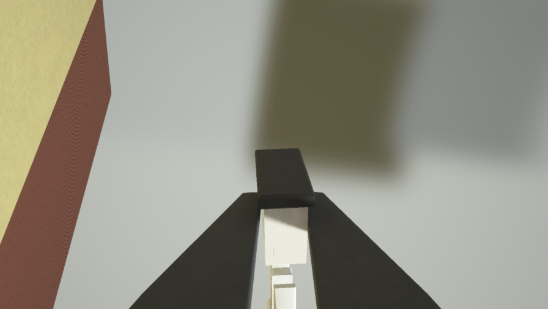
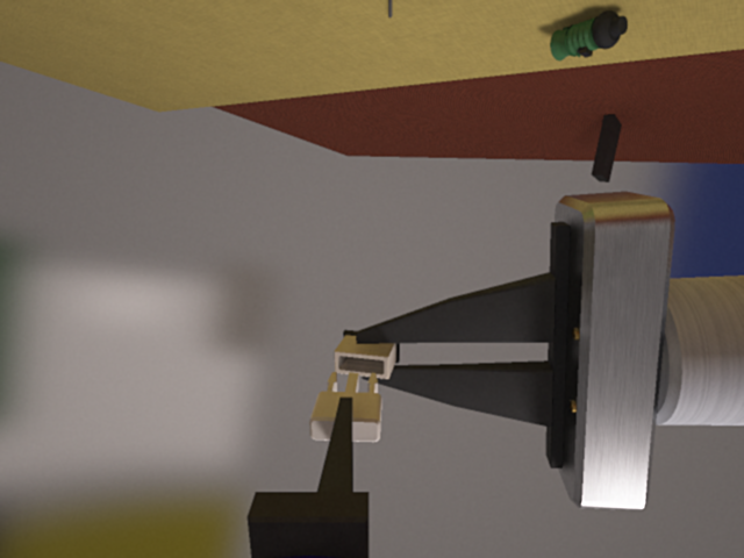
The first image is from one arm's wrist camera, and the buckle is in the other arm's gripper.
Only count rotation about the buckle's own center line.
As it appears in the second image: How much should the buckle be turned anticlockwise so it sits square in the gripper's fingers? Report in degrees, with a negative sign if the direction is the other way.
0
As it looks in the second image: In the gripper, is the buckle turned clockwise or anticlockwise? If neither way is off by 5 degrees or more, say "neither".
neither
